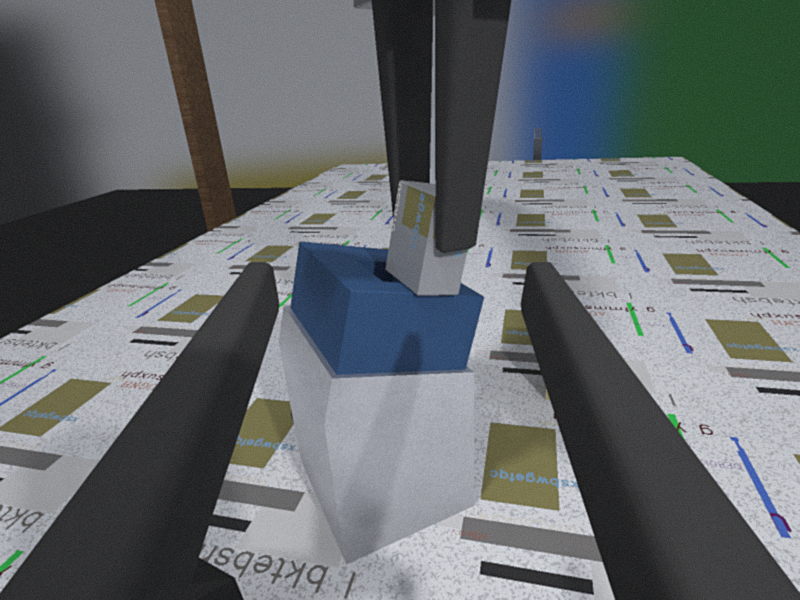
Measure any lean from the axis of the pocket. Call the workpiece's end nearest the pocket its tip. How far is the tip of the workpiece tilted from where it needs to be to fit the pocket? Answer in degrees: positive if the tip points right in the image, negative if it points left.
+2°
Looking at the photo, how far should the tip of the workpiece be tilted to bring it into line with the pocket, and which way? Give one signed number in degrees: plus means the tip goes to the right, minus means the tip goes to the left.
-2°
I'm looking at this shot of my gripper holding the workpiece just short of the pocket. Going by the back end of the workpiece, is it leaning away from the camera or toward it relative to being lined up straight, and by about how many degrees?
Toward the camera, 3°
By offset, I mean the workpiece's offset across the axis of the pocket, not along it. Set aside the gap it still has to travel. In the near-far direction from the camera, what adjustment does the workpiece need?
Move it farther from the camera.
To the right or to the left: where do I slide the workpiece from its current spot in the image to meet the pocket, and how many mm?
To the left, 13.2 mm
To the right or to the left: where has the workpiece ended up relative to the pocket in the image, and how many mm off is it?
To the right, 13.2 mm
